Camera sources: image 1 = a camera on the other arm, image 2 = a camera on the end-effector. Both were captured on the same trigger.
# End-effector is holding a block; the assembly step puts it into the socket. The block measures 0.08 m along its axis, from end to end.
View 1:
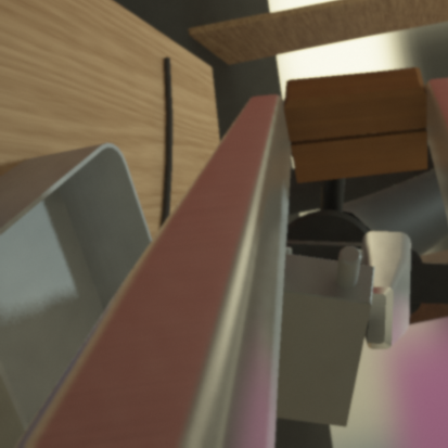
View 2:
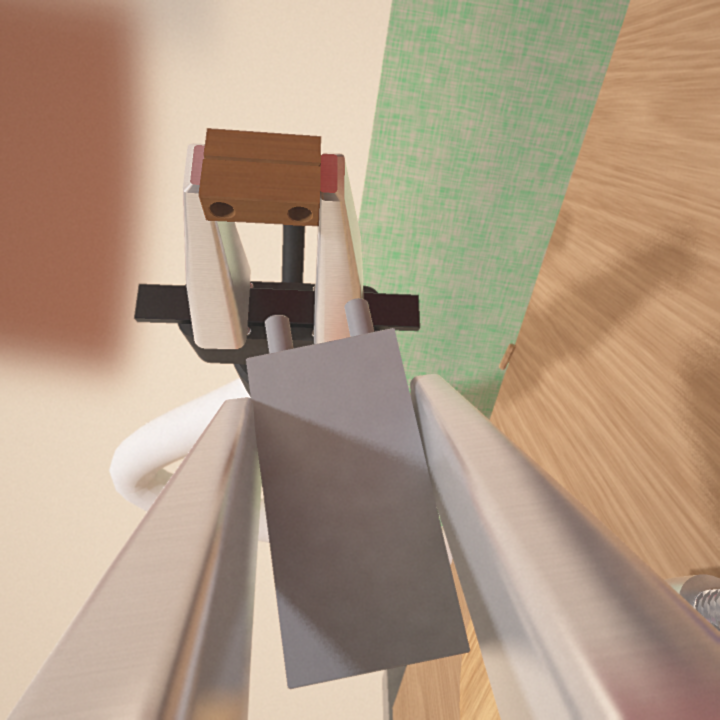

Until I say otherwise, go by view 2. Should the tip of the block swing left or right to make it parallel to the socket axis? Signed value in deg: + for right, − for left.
10
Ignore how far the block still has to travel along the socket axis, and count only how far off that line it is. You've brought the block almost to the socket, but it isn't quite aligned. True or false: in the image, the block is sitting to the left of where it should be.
False
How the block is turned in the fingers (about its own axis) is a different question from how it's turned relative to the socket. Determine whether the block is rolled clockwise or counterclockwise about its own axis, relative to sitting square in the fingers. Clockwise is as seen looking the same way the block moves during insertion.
Counterclockwise
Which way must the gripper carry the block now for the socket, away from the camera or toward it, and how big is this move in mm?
Toward the camera, 1.4 mm.
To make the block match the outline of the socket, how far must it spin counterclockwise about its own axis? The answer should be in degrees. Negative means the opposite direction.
-10
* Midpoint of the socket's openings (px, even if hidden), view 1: [361, 161]
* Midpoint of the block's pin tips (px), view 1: [312, 248]
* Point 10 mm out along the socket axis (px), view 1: [364, 190]
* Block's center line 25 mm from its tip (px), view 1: [307, 304]
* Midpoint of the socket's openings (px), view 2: [261, 212]
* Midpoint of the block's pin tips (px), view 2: [316, 310]
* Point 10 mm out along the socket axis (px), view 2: [259, 244]
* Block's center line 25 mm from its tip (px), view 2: [333, 403]
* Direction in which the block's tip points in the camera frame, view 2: [-0.19, -0.93, 0.32]
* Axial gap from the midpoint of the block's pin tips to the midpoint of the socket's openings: 27.6 mm
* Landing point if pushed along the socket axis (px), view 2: [318, 220]
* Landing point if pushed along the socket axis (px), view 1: [299, 175]
